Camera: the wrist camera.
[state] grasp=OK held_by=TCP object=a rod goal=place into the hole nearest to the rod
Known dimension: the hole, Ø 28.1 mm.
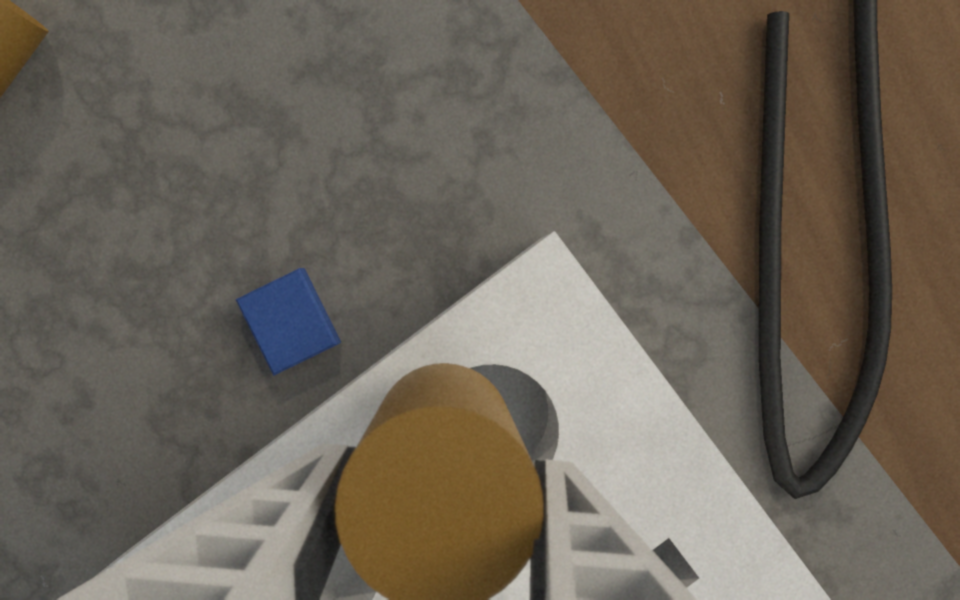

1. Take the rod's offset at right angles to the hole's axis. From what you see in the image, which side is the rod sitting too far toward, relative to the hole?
The left
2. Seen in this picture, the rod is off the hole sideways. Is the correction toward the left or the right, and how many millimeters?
Toward the right, 10 mm
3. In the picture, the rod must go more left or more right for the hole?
More right
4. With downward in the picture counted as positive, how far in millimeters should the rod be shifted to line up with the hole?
+2 mm
